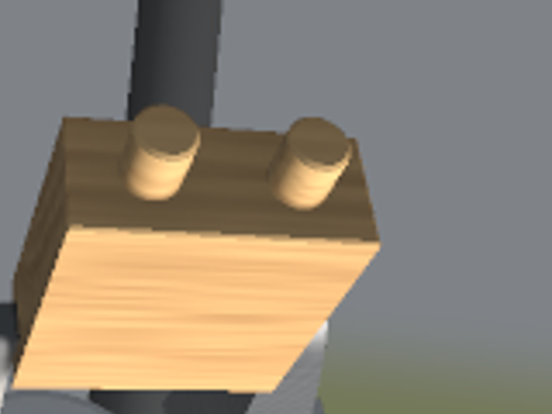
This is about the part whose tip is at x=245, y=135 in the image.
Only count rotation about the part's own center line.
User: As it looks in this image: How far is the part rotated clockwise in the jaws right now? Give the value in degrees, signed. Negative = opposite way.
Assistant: +6
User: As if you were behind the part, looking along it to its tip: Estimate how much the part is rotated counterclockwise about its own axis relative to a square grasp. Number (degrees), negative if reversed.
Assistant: +6
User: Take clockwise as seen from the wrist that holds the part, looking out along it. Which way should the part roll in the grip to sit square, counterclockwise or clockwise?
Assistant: Clockwise
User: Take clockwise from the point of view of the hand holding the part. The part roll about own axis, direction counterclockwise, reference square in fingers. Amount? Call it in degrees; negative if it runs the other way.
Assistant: +6
